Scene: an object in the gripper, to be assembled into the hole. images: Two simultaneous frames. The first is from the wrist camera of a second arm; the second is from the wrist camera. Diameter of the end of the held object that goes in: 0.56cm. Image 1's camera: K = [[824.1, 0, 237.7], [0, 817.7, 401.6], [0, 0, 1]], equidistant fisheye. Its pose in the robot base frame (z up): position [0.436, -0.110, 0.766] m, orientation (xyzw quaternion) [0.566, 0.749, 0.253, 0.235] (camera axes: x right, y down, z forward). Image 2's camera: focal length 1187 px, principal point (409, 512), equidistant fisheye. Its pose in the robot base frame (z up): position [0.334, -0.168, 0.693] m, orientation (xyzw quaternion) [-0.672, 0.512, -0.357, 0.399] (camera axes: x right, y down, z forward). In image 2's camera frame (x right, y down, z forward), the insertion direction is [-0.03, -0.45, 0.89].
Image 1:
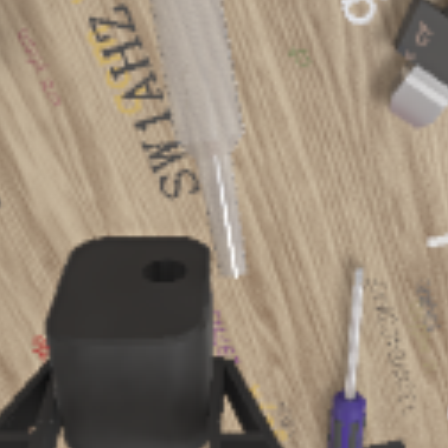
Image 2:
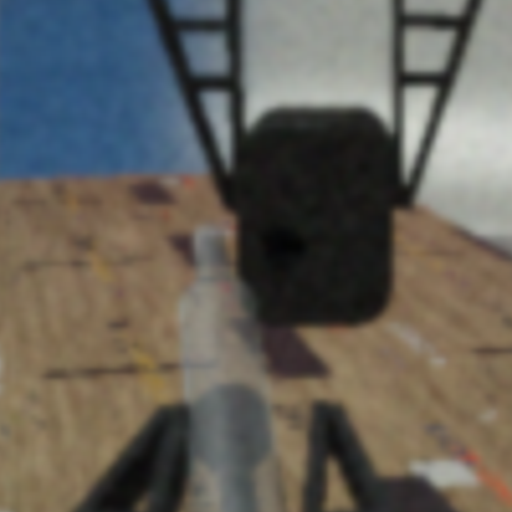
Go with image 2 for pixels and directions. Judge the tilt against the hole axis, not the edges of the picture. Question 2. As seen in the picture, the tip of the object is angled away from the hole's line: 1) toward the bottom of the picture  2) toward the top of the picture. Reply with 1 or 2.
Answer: 2
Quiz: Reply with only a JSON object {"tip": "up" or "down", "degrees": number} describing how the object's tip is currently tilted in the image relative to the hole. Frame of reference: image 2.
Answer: {"tip": "up", "degrees": 14}
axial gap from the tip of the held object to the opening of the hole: 1 mm
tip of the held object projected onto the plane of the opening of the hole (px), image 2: (210, 234)
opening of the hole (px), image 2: (282, 249)
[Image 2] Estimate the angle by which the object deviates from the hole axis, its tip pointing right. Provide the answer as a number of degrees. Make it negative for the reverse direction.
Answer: -9
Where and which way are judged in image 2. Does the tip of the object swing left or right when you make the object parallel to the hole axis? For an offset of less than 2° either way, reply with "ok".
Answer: right
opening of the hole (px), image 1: (164, 270)
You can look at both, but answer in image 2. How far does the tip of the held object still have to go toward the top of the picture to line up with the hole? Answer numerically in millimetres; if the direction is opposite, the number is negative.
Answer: -3
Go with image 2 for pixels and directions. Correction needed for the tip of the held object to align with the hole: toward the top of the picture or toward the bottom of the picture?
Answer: down
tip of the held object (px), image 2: (210, 235)
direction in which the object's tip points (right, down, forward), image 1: [0.16, 0.90, 0.41]
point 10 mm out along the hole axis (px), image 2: (277, 265)
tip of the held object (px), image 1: (233, 273)
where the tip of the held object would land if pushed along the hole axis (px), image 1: (233, 278)
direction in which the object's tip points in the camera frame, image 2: [-0.19, -0.64, 0.74]
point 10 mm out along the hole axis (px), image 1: (161, 216)
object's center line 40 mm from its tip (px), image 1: (190, 26)
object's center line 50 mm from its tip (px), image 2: (229, 422)
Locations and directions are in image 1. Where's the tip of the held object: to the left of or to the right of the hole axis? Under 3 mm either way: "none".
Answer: right
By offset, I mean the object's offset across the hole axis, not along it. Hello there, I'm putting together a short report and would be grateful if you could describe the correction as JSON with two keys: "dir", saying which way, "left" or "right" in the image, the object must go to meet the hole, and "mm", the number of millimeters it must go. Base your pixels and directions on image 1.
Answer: {"dir": "left", "mm": 11}
